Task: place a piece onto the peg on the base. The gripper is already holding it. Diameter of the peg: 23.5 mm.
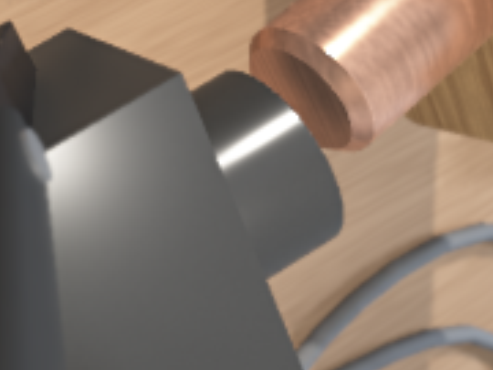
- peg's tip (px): (297, 99)
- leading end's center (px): (273, 154)
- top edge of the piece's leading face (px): (218, 76)
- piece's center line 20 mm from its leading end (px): (160, 223)
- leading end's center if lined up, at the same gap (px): (256, 135)
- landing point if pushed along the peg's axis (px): (315, 119)
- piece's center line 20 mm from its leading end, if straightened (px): (173, 241)

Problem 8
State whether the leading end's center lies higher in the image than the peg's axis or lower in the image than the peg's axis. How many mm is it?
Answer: 3.9 mm lower

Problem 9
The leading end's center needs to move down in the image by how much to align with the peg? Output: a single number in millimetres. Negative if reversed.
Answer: -3.9

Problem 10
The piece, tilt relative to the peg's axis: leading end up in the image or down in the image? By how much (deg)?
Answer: 9 degrees down

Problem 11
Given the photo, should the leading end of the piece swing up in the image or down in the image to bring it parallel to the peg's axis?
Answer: up

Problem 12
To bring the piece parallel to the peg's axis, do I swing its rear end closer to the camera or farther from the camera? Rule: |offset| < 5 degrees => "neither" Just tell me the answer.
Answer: neither
